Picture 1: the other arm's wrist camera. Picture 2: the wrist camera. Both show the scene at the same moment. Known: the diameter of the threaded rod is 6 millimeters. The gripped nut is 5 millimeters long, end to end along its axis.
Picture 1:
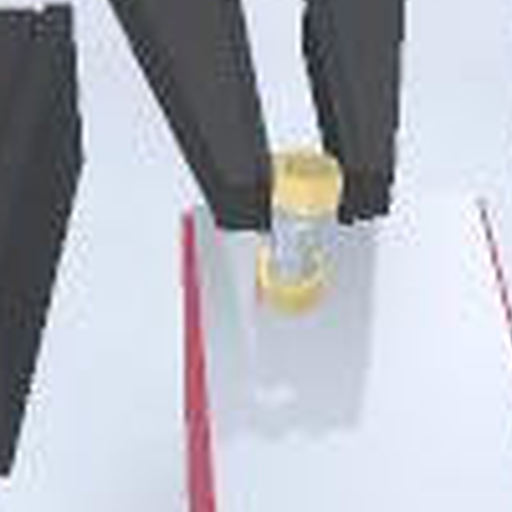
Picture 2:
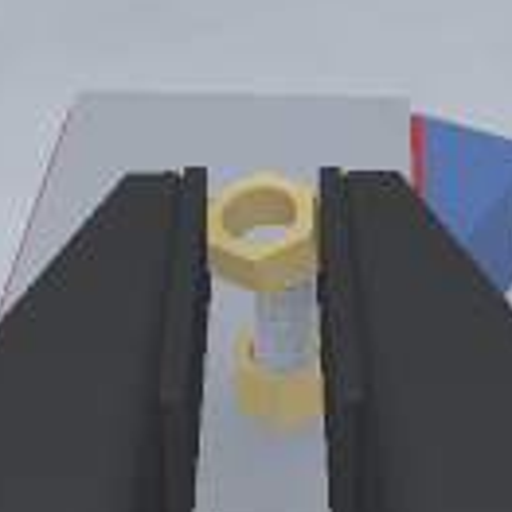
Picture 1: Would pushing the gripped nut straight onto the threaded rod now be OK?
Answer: No. Swing the gripped nut's upper end 6° left and 14° closer to the camera, pivoting on its lower end. Move the gripped nut 1.2 mm left and 1.4 mm closer to the camera. Then push it straight on.
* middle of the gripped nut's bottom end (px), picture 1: (302, 197)
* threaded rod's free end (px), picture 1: (293, 217)
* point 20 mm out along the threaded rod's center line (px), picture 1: (297, 113)
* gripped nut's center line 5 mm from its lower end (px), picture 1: (307, 167)
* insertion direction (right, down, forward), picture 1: [-0.01, 0.78, 0.62]
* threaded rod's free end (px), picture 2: (284, 266)
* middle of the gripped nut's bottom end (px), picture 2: (268, 251)
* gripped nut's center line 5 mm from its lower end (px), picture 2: (259, 215)
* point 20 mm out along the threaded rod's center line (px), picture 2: (283, 79)
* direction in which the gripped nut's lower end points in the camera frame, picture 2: [0.18, 0.69, 0.70]
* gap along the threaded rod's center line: 2.6 mm
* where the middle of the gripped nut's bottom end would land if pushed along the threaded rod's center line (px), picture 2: (268, 273)
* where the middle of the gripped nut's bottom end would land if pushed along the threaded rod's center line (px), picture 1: (301, 210)
